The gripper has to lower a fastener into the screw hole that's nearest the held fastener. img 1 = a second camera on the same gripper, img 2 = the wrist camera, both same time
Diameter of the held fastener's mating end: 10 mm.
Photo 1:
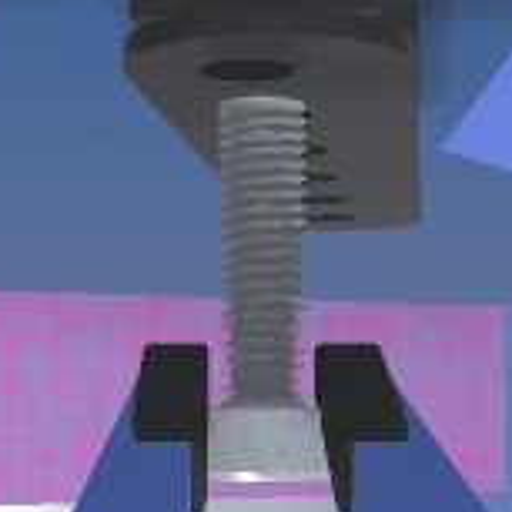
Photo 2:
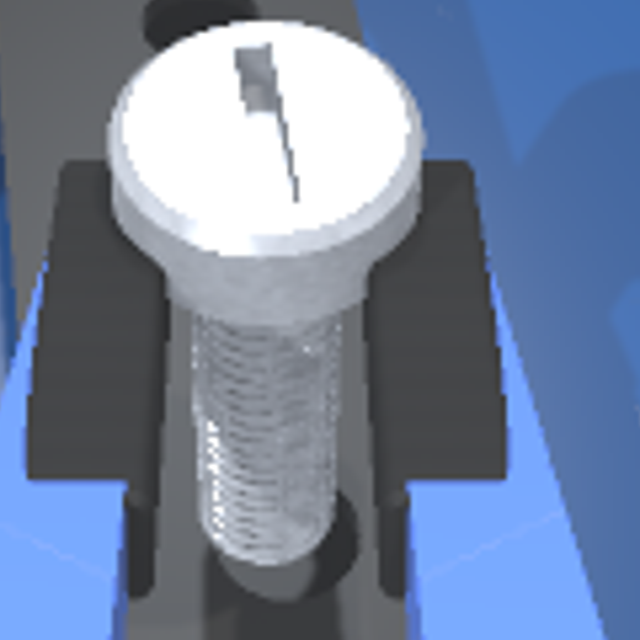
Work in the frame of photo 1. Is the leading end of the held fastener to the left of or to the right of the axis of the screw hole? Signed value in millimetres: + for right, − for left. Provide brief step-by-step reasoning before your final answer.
Tip at (261, 103), screw hole at (247, 70)
Gap along the axis ≈ 3.7 mm
Pushed straight in, it lands at (261, 70)
Its miss has a component of 13.9 px right
Scale that way ≈ 8.98 px/mm
Offset = 13.9 / 8.98 = 1.5 mm
Answer: 1.5

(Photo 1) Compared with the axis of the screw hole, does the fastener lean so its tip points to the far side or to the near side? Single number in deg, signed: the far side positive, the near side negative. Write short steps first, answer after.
If it were straight, the fastener would be seen about 78° from end-on
It's seen about 79° from end-on
Its tail end leans 79 - 78 = 1° to the far side, so its tip points to the near side
Answer: -1

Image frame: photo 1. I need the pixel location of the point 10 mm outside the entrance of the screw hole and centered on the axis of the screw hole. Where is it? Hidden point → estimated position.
(247, 159)

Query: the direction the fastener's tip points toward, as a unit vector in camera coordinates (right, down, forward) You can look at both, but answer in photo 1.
[0.00, -1.00, 0.06]

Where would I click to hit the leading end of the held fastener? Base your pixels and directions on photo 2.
(267, 507)

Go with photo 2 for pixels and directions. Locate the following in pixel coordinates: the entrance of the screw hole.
(288, 534)

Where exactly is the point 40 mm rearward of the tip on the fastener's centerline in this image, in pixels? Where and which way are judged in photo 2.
(266, 135)

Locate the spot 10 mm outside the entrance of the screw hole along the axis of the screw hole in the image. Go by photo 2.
(289, 457)

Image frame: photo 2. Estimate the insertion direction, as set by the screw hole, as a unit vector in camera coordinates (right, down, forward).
[0.00, 0.73, 0.68]

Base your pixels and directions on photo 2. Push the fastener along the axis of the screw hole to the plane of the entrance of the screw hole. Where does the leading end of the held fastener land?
(267, 535)

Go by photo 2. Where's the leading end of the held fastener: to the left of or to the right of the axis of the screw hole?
Left

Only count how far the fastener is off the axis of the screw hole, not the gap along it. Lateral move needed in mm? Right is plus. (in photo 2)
1.5 mm
